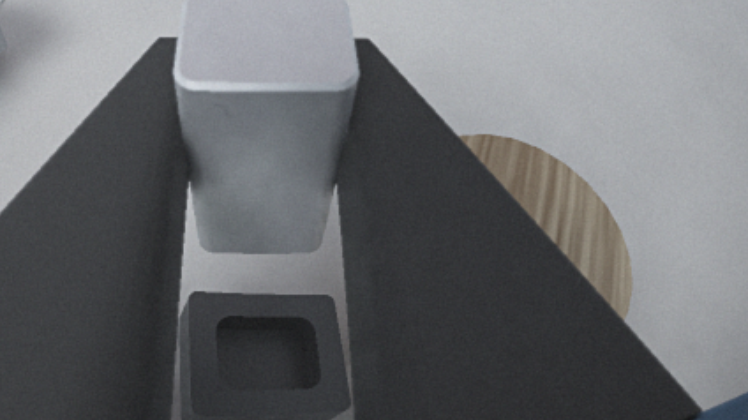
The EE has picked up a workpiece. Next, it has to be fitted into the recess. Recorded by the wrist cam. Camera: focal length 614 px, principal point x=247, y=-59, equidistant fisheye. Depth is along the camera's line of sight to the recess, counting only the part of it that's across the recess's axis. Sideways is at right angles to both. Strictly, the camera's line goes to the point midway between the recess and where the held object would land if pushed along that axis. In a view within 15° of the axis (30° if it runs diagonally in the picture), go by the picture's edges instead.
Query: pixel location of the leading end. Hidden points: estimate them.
x=260, y=214
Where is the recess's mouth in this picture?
x=268, y=352
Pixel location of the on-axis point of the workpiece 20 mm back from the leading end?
x=263, y=136
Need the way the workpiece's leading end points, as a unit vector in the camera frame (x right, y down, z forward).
[0.00, 0.79, 0.61]
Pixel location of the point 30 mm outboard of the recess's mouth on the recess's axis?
x=325, y=287
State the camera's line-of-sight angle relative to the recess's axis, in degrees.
25
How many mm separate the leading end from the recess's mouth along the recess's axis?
34.4 mm
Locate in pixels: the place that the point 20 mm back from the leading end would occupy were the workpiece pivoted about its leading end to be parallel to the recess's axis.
x=303, y=127
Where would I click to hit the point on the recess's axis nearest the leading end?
x=336, y=274
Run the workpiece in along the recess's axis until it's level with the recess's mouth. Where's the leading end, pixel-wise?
x=212, y=304
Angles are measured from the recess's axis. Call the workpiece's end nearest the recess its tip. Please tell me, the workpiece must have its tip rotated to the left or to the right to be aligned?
To the left.
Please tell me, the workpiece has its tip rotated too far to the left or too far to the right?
Too far to the right.
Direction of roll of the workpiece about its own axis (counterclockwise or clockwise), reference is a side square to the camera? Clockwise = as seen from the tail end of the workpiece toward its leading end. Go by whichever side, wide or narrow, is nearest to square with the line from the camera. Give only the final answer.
counterclockwise
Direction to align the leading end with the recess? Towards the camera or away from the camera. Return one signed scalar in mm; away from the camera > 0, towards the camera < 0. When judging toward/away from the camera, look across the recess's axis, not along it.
-2.2
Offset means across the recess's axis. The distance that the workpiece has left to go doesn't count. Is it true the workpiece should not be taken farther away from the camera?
Yes
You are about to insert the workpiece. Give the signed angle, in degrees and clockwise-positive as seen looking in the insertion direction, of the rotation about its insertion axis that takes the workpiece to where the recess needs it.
-4°
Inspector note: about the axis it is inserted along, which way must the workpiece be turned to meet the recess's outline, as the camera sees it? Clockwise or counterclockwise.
counterclockwise
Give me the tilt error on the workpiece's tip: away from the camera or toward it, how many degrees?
Away from the camera, 11°
